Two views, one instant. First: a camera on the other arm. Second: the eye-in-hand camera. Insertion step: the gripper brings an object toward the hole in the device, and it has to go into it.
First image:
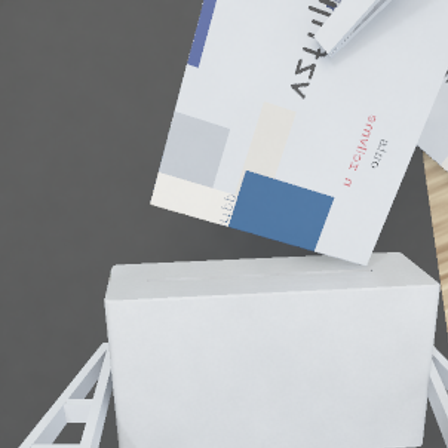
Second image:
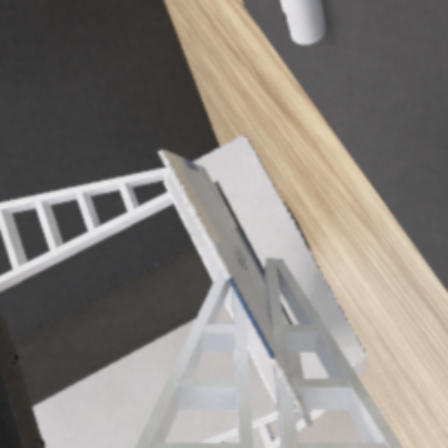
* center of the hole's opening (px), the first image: (261, 275)
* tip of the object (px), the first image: (261, 236)
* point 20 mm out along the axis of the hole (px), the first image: (261, 191)
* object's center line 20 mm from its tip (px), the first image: (290, 152)
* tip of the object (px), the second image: (249, 253)
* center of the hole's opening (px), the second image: (255, 260)
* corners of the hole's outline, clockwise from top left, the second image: (212, 184), (218, 181), (301, 340), (295, 343)
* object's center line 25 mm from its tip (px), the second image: (247, 260)
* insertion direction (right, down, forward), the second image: [0.18, 0.21, 0.96]
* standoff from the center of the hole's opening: 9.7 mm
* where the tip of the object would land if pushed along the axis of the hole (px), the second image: (254, 261)
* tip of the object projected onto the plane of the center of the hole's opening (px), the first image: (261, 275)

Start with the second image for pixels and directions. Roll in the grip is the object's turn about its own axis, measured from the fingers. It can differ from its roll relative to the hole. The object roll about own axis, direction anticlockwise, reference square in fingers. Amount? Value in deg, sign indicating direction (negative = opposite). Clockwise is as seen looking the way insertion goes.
29

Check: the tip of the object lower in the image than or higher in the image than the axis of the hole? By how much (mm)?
0.3 mm lower

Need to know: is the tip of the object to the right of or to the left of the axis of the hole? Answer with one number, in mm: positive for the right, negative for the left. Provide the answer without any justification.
-0.4

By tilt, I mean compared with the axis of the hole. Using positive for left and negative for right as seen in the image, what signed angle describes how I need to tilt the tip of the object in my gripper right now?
-6°

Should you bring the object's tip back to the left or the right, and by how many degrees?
The right, 6°

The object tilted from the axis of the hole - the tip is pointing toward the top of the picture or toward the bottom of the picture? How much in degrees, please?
17 deg up

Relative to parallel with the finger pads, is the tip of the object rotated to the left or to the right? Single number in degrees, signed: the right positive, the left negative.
4
